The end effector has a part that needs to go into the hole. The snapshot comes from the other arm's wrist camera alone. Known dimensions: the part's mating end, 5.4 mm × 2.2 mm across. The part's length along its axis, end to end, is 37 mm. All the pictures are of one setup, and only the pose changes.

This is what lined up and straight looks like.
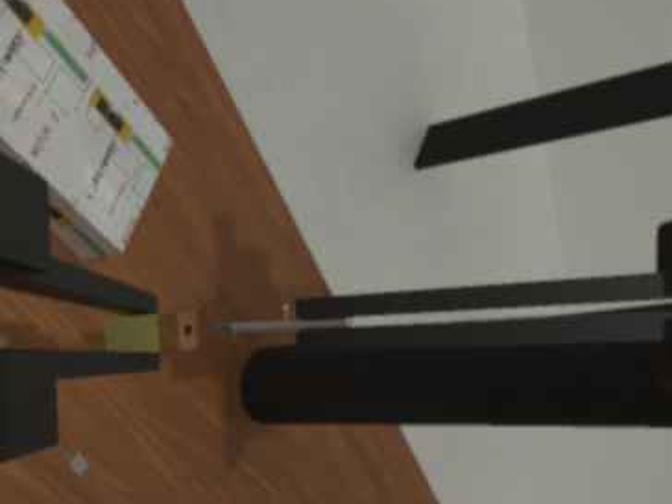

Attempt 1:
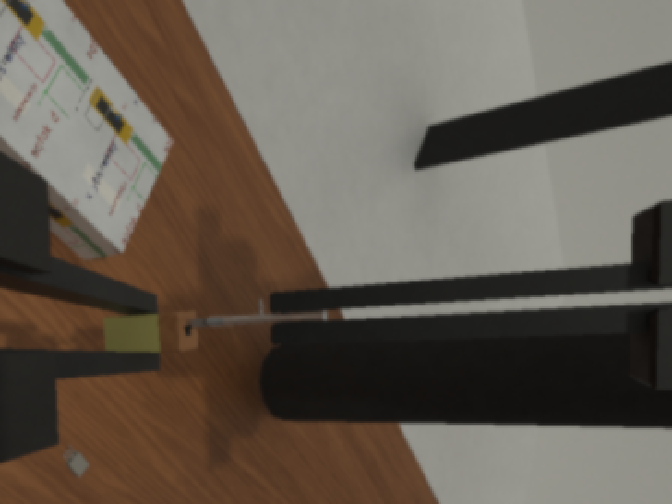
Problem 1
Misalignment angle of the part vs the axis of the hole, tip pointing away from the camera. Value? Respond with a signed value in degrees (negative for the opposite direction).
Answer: -1
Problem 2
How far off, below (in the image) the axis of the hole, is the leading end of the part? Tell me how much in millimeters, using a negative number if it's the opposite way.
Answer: -2
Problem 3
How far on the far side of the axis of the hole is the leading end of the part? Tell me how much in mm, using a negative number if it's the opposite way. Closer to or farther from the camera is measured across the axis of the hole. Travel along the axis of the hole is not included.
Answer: -1
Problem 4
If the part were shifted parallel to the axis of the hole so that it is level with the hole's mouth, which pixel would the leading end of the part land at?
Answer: [186, 323]

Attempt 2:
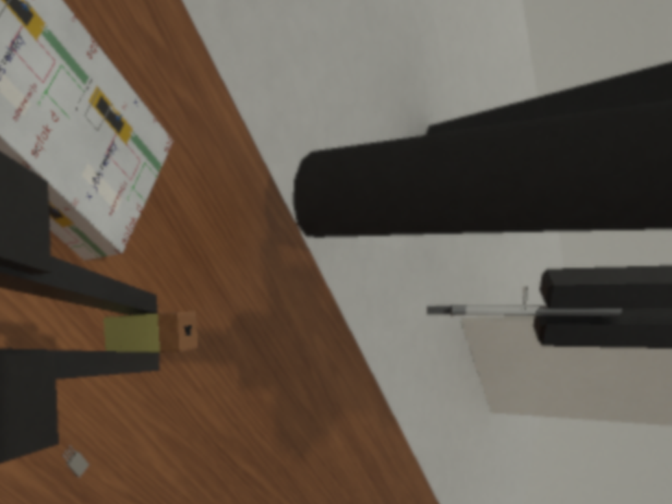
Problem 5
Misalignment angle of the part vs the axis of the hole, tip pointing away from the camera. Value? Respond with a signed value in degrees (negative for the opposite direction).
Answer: -1
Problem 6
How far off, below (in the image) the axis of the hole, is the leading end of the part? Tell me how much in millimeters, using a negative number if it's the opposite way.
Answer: -2
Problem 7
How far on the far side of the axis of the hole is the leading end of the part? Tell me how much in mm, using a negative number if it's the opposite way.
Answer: -1
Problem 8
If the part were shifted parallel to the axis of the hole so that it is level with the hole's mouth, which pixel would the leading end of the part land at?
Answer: [187, 324]

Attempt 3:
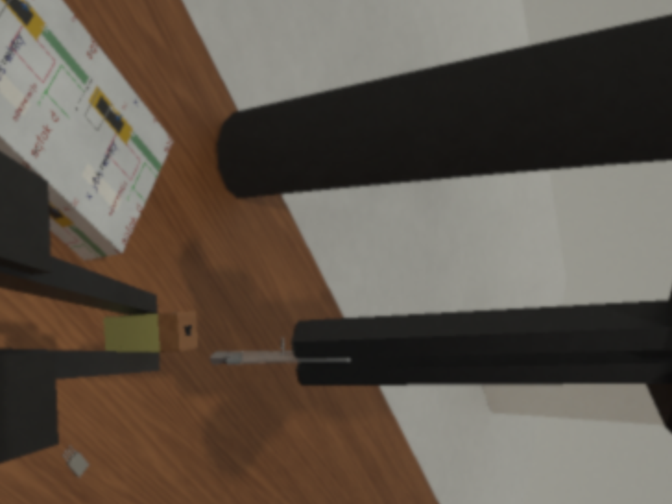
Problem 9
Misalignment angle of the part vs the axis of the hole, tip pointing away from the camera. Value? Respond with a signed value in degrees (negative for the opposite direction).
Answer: 0
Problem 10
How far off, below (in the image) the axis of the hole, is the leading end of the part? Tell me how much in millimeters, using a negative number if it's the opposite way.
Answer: 8
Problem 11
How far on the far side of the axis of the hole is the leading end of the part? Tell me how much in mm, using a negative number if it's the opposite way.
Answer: -3
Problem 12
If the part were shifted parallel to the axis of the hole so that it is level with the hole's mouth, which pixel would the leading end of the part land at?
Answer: [185, 359]

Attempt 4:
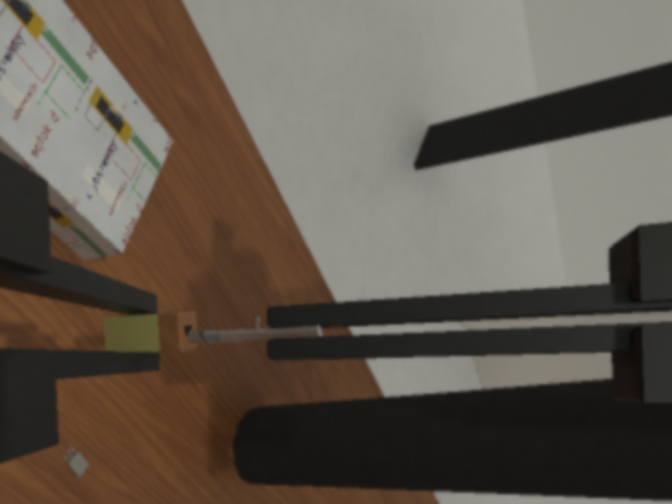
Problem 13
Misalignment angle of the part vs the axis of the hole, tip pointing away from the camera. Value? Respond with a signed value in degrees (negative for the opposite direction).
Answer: 0
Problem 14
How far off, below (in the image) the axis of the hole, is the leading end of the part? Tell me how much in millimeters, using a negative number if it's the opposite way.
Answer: 2
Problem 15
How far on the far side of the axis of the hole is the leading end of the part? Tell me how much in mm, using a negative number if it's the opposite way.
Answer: 0
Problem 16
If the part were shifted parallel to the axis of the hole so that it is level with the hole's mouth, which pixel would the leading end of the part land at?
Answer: [188, 338]

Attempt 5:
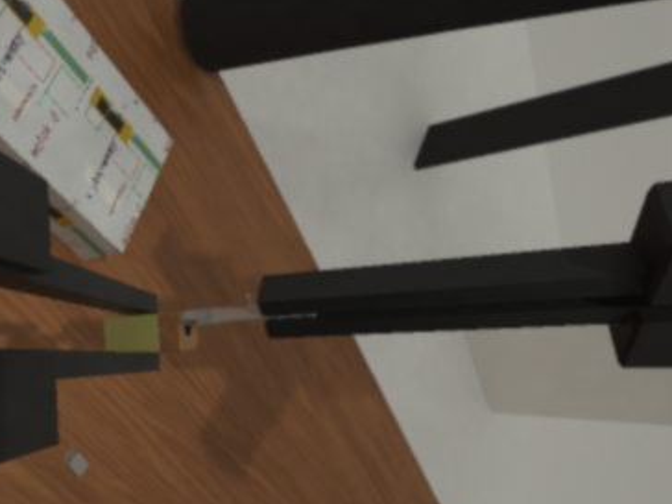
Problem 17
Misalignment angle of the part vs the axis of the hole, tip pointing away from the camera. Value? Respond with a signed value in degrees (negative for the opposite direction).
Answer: 0
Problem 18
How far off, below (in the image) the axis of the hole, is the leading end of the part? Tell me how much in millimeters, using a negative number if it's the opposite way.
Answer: -4
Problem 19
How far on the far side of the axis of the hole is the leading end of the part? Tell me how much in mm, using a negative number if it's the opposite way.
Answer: -5
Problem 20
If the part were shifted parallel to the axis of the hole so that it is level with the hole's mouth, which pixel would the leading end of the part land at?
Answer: [180, 319]

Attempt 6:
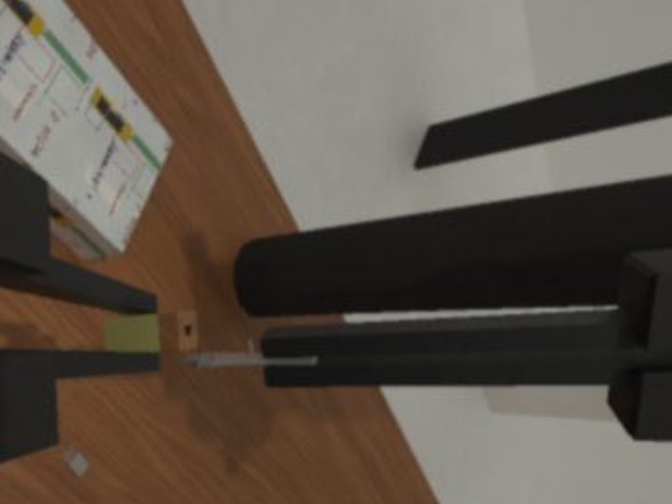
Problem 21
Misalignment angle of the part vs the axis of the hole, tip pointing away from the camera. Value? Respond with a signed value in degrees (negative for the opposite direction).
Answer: 2
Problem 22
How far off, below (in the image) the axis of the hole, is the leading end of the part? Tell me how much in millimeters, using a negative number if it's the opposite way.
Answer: 9
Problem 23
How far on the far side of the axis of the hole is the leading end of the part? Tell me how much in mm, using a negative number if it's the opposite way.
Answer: -3
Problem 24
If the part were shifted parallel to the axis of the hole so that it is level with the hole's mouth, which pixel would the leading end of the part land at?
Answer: [184, 361]

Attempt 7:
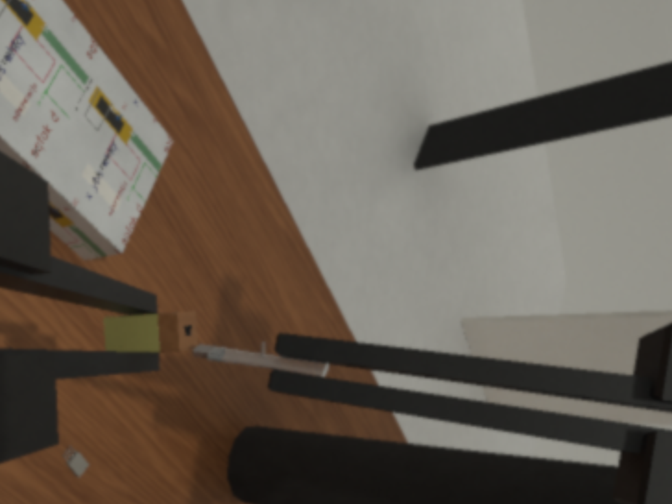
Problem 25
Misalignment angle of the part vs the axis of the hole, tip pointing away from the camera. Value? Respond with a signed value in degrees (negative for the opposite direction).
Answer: 2
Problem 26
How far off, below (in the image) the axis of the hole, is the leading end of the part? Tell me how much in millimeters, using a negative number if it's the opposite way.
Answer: 6
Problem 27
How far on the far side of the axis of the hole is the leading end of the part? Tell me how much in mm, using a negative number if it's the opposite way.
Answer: -3
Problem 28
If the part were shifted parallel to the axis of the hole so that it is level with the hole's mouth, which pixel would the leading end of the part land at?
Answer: [185, 351]
